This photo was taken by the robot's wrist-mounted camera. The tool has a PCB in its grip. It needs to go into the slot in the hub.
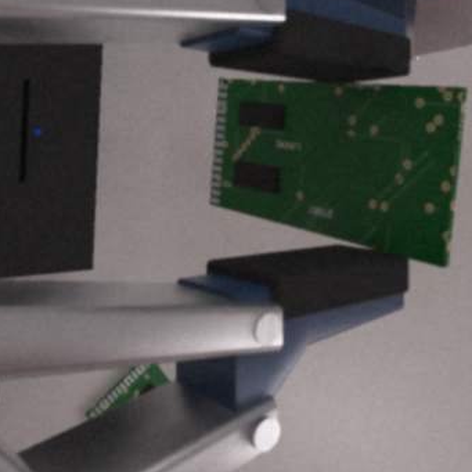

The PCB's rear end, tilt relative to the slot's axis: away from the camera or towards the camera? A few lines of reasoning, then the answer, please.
If it were straight, the PCB would be seen about 34° from end-on
It's seen about 37° from end-on
Its rear end leans 37 - 34 = 3° away from the camera, so its tip points towards the camera
So: Away

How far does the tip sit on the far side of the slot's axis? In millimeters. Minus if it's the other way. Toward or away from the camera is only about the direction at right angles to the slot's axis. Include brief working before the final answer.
Tip at (216, 141), slot at (24, 131)
Gap along the axis ≈ 70.9 mm
Pushed straight in, it lands at (94, 141)
Its miss has a component of 70.0 px away from the camera
Scale that way ≈ 3.22 px/mm
Offset = 70.0 / 3.22 = 21.7 mm
So: 21.7

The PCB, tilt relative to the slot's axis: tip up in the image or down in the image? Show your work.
Tip at (216, 141)
50 mm back along its center line: (373, 165)
If it were straight, that would be at (366, 142)
The difference has a component of 23.5 px down in the image
At about 5.23 px/mm, that's 23.5 / 5.23 = 4.5 mm
Its rear end leans asin(4.5 / 50) = 5° that way, so its tip points up in the image
So: Up

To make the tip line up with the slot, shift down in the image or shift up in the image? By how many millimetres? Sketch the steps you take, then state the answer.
Tip at (216, 141), slot at (24, 131)
Gap along the axis ≈ 70.9 mm
Pushed straight in, it lands at (94, 141)
Its miss has a component of 10.6 px down in the image
Scale that way ≈ 3.14 px/mm
Offset = 10.6 / 3.14 = 3.4 mm
So: 3.4 mm up
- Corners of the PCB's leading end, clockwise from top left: (218, 78), (223, 79), (214, 204), (209, 204)
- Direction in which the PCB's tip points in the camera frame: [-0.73, -0.12, 0.67]
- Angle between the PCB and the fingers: 93°
